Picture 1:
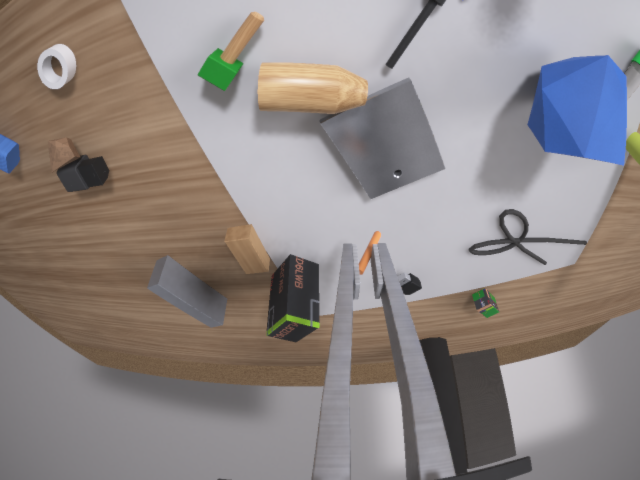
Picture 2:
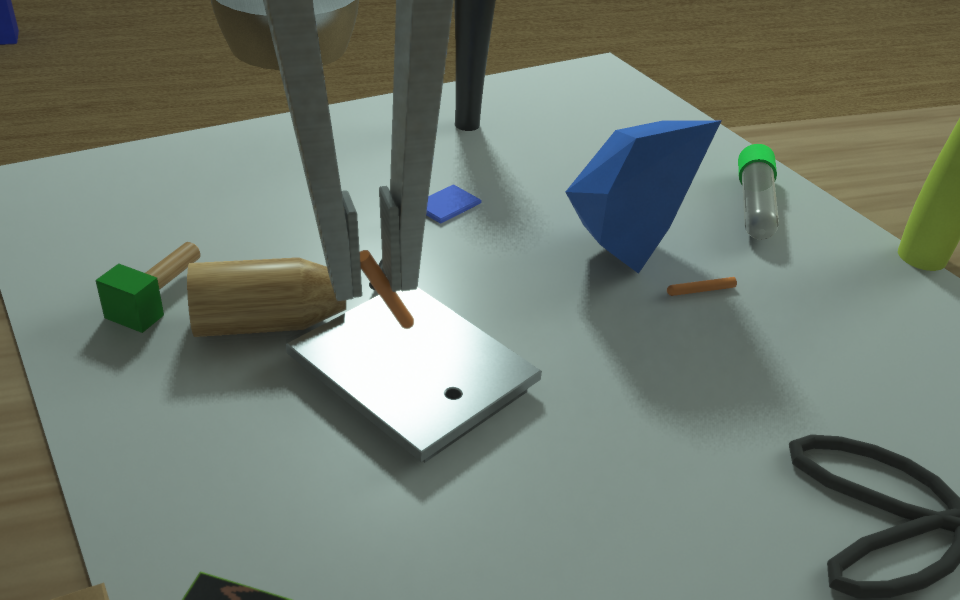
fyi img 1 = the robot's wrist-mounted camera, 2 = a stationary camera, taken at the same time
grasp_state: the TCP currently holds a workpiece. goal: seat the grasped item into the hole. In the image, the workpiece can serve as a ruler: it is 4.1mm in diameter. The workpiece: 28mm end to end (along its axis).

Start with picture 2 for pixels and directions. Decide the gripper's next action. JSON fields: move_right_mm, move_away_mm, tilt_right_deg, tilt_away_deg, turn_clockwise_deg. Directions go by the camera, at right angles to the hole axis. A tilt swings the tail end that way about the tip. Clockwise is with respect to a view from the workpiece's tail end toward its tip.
{"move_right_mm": 13.0, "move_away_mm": 14.4, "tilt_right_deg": 26, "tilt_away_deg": 8, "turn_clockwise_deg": 0}
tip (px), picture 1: (378, 232)
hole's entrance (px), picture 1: (398, 173)
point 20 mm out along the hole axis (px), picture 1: (405, 195)
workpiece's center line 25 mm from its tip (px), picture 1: (361, 267)
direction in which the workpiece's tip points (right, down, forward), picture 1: [0.45, -0.69, 0.57]
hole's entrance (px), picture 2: (453, 393)
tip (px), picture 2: (410, 326)
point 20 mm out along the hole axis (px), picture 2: (456, 343)
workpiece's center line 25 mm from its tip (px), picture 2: (367, 263)
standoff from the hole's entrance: 0.0375 m
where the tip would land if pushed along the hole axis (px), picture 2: (407, 425)
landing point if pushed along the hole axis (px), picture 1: (369, 186)
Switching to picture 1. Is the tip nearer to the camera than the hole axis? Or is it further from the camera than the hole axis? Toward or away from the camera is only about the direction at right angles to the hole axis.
further
